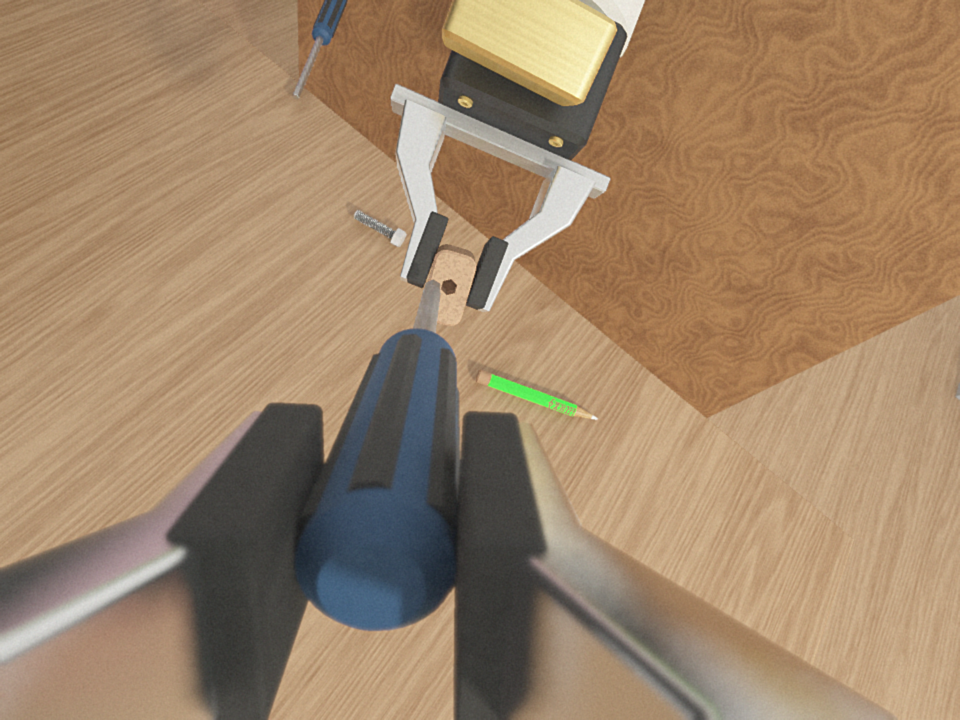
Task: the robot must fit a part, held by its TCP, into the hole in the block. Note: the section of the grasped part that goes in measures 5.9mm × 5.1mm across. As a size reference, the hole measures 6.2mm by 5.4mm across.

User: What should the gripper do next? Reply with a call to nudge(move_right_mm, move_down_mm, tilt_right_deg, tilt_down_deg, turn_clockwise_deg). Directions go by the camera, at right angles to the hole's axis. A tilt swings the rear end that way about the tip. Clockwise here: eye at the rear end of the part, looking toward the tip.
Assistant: nudge(5.3, 2.0, 0, 0, 13)
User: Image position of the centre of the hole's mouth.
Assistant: (448, 287)
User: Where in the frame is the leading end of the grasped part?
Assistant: (433, 287)
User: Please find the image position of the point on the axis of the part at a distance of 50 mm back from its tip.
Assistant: (424, 328)
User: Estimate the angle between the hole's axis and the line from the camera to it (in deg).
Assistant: 12.0 degrees
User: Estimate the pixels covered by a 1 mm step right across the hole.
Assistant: 2.8
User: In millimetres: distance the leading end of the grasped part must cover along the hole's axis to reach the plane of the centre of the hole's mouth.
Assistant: Can't tell exactly from nearly end-on: probably 0 to 19 mm. A look from the side would help.
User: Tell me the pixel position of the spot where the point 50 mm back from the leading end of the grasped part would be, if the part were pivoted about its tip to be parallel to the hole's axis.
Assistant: (424, 328)
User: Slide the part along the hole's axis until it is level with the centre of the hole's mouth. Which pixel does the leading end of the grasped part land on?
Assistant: (434, 281)
